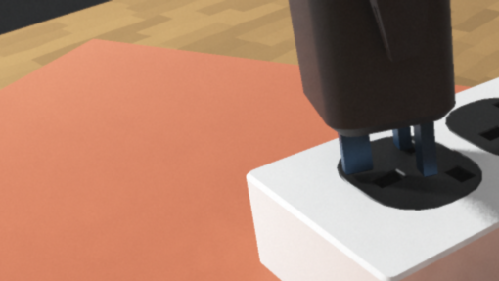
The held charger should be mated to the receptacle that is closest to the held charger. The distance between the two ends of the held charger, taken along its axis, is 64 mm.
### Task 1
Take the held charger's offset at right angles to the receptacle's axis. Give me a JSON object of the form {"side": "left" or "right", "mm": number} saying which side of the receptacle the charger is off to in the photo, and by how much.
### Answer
{"side": "left", "mm": 7.4}
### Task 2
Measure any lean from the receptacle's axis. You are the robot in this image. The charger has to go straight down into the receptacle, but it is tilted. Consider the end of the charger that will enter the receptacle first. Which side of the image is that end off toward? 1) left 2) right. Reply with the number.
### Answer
2
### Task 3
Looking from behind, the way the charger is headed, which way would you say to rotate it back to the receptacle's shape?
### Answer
Counterclockwise.
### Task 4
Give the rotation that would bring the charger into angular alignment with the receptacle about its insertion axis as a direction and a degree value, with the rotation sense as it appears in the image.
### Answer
anticlockwise 22 deg
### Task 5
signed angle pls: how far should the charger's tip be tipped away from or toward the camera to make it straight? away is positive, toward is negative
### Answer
+7°
